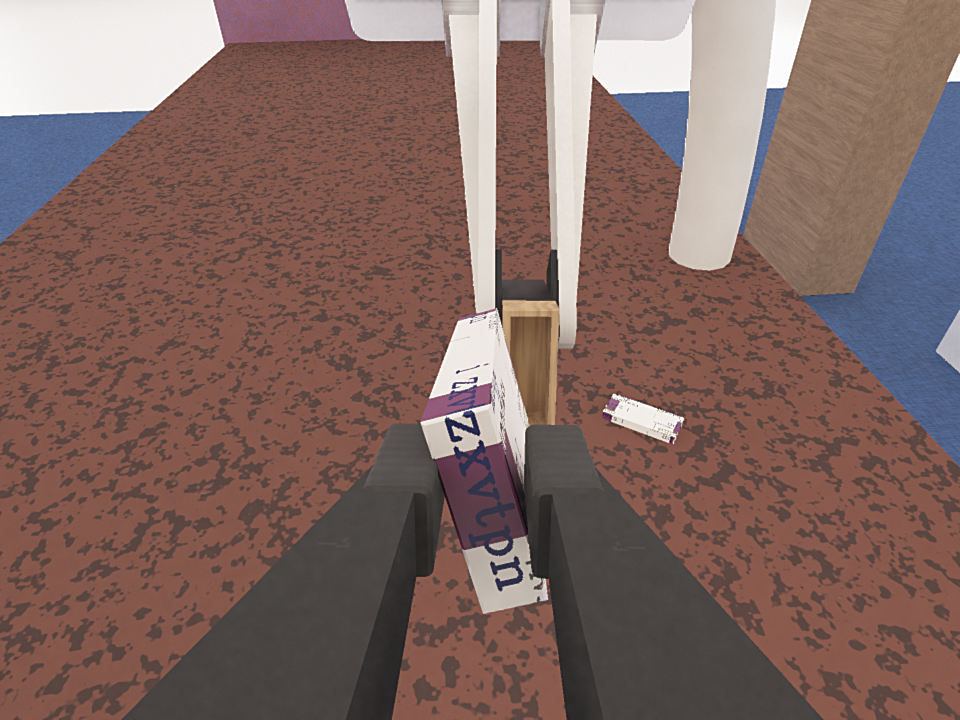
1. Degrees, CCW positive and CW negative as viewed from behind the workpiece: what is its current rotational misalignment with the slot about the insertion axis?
16.1°

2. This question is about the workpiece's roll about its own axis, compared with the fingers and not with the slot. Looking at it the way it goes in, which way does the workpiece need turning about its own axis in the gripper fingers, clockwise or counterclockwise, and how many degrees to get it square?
16.0° clockwise

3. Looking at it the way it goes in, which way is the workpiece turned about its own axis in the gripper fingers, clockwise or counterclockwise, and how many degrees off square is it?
16.0° counterclockwise

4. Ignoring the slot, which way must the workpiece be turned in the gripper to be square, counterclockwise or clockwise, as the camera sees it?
It must be turned clockwise in the gripper.

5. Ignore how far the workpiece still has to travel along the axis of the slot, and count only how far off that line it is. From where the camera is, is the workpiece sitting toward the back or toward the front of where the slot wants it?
front

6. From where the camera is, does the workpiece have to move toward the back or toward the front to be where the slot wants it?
back

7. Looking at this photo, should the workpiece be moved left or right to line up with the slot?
It should be moved right.
